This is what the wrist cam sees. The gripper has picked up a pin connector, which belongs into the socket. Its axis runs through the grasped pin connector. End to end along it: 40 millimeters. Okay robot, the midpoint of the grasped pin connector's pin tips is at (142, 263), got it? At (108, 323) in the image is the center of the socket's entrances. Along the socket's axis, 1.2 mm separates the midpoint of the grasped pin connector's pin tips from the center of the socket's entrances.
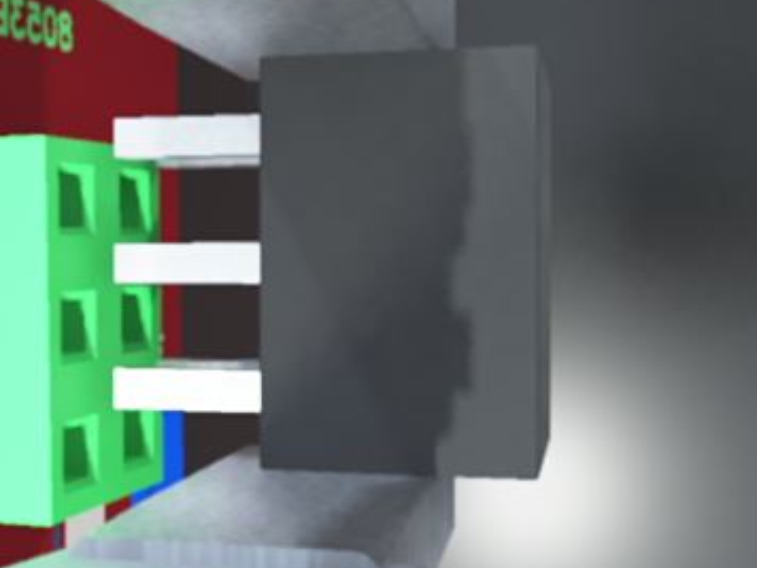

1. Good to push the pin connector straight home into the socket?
Not yet. Tilt the pin connector's tail end 7° towards the camera, pivoting on its leading end. Shift the pin connector 6.0 mm down in the image and 4.9 mm towards the camera. Then slide it straight in.
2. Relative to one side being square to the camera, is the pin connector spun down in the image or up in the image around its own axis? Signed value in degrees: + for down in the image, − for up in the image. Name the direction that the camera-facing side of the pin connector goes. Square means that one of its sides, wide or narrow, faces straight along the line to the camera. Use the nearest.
0
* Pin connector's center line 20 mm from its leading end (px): (335, 263)
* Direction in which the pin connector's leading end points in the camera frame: [-0.97, 0.00, 0.25]
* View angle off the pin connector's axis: 70°
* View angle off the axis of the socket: 62°
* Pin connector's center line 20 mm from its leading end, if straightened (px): (328, 261)
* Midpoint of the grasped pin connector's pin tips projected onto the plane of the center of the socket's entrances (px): (131, 263)
